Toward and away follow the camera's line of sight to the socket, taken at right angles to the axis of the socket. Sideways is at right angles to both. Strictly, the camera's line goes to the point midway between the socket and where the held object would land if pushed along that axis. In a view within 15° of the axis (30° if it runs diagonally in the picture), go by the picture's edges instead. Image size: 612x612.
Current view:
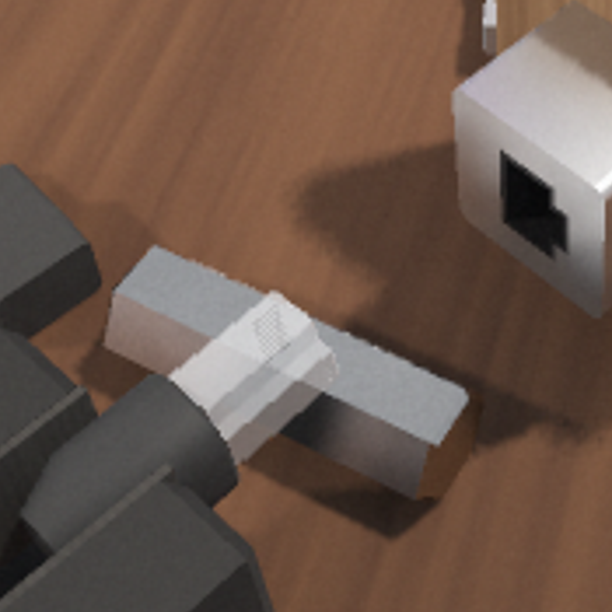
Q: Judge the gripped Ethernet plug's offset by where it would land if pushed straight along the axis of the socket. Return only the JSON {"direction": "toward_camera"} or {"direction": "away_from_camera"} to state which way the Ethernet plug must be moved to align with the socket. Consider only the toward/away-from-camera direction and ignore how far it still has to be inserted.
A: {"direction": "toward_camera"}
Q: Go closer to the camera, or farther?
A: Closer.
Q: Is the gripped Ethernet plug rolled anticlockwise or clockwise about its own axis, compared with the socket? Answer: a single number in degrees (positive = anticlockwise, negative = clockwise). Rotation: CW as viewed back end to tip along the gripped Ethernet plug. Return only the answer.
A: +5.9
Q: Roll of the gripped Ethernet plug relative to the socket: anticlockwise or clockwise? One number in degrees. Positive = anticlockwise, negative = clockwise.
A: +5.9
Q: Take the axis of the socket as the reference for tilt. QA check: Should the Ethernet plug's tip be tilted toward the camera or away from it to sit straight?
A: The tip should be tilted 2.7° away from the camera.
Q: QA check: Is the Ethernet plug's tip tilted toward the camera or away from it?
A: The tip is tilted 2.7° toward the camera.
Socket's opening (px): (527, 205)
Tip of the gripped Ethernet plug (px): (305, 336)
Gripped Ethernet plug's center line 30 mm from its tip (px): (81, 525)
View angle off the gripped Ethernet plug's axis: 74.9 degrees
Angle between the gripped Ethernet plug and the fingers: 2.8 degrees
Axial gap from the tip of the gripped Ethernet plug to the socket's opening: 30.7 mm
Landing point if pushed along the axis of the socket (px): (497, 178)
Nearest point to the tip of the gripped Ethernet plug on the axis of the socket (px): (336, 367)
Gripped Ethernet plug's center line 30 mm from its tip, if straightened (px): (80, 521)
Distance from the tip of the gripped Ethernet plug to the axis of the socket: 5.1 mm
